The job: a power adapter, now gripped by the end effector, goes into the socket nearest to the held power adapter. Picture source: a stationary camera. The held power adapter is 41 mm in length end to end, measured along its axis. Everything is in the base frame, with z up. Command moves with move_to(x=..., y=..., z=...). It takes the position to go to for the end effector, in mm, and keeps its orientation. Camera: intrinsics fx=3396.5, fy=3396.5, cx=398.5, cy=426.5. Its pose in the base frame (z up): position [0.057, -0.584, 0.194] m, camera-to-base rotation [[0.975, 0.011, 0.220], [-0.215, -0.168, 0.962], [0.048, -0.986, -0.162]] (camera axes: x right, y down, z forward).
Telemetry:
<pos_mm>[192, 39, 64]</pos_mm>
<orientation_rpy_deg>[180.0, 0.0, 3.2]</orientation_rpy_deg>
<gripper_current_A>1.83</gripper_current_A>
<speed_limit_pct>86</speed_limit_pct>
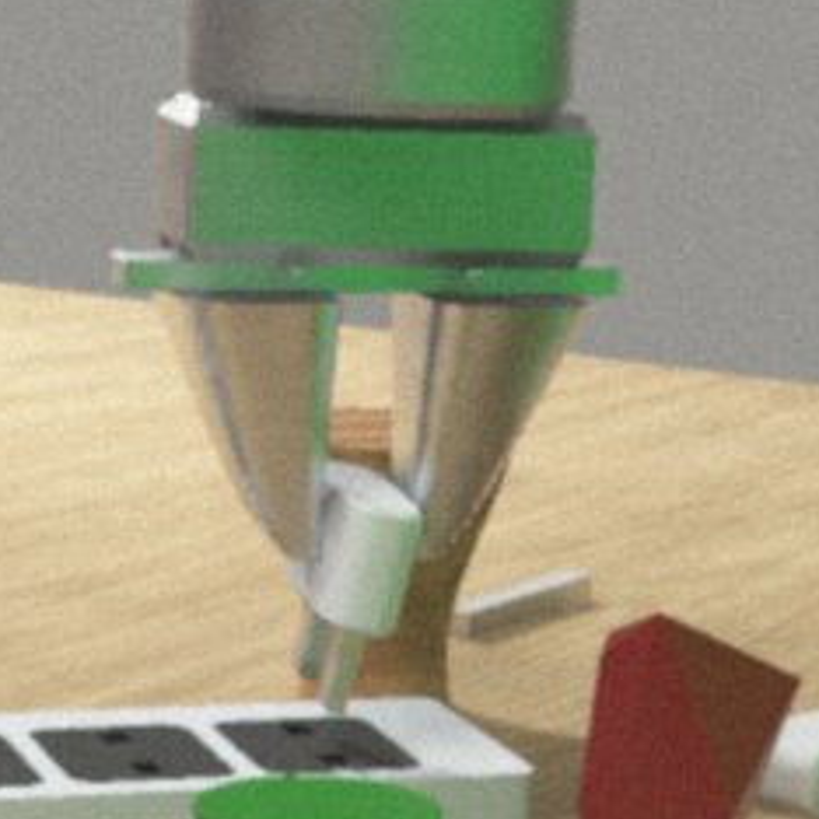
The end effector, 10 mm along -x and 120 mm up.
move_to(x=182, y=39, z=184)

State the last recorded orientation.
[180.0, 0.0, 3.2]
